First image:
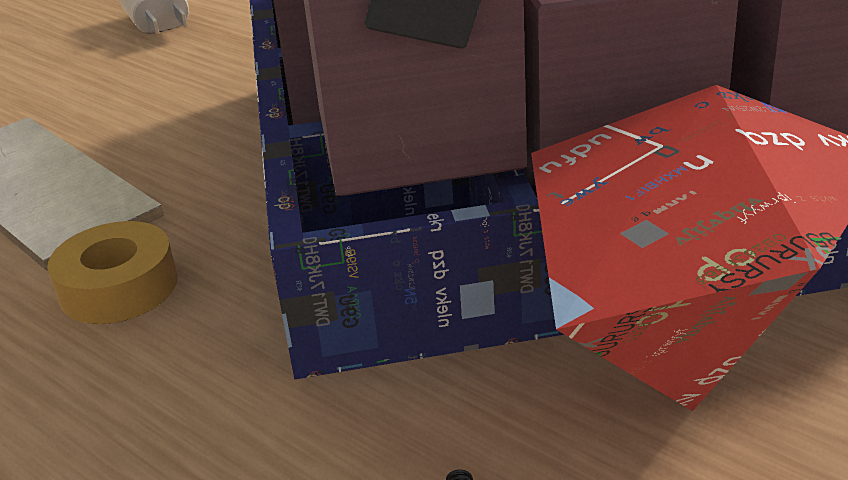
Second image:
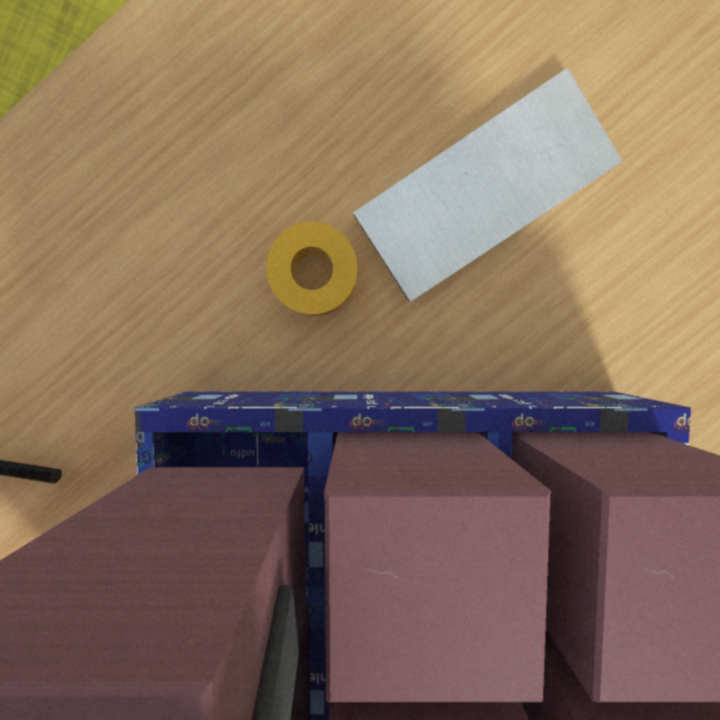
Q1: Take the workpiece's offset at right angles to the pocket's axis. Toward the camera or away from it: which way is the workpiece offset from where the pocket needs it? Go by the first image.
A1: Away
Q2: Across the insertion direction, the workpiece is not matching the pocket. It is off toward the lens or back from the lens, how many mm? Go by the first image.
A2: Back from the lens, 1.9 mm.
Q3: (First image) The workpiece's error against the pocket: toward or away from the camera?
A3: Away
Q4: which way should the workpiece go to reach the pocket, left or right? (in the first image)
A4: left
